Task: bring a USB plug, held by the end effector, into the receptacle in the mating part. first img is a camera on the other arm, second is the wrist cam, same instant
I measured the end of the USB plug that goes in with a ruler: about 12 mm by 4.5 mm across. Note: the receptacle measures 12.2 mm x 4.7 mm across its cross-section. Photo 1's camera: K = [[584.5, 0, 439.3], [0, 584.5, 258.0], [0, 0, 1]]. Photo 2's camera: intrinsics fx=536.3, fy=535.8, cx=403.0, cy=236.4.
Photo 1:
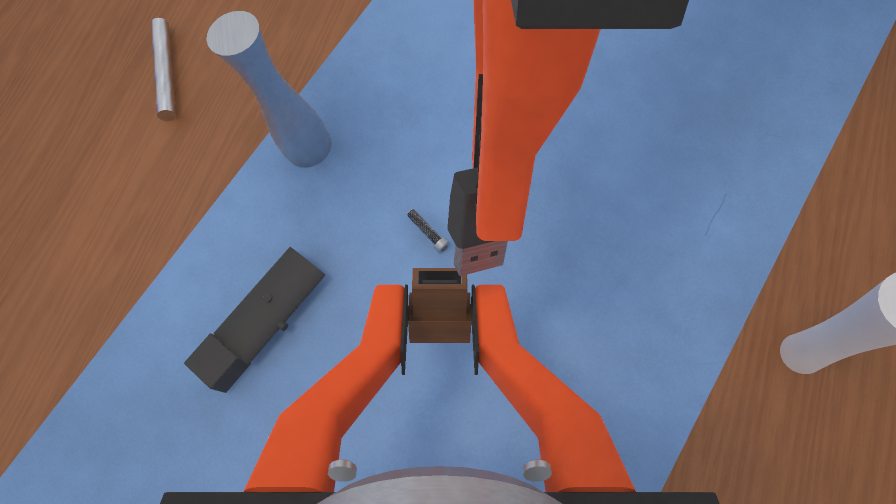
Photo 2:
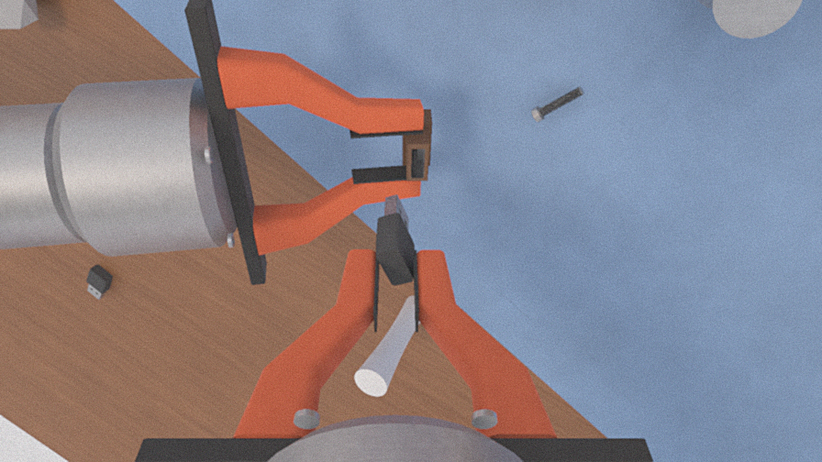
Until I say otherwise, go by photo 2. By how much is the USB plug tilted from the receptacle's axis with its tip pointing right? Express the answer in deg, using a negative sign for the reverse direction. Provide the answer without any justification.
1
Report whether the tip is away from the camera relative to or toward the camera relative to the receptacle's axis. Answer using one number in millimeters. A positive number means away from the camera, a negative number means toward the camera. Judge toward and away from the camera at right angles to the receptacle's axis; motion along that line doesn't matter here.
9.5
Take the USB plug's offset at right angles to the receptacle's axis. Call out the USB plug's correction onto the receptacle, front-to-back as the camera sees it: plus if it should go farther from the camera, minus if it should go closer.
-9.5 mm
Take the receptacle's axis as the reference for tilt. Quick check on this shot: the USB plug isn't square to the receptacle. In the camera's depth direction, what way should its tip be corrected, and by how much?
Away from the camera, 3°
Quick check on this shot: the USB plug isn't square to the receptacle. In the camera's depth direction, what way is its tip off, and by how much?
Toward the camera, 3°
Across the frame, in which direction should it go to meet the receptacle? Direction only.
right
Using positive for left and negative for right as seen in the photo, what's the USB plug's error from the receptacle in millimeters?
+7.6 mm
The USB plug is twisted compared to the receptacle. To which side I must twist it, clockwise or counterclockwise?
Clockwise
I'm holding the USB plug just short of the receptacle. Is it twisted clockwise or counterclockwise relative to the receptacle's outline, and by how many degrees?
Counterclockwise, 21 degrees.
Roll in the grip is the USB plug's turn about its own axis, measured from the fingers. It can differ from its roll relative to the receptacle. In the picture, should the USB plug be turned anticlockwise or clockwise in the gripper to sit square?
clockwise
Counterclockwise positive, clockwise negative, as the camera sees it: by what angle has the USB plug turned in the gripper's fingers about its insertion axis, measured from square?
21°
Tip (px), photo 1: [478, 264]
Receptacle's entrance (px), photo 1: [439, 277]
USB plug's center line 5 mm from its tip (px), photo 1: [480, 251]
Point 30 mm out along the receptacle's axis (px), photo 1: [439, 195]
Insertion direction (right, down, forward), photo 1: [0.00, 0.68, 0.73]
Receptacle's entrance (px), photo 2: [417, 163]
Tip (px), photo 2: [397, 208]
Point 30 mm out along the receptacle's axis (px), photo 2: [420, 215]
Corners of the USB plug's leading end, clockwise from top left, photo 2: [384, 197], [397, 193], [409, 218], [397, 221]
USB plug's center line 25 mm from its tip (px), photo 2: [395, 258]
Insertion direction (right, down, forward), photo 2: [-0.01, -0.65, 0.76]
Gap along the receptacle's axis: 13.3 mm
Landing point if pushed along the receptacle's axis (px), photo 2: [397, 186]
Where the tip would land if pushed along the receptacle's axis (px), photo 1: [475, 297]
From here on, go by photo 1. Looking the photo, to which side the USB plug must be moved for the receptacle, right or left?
Left
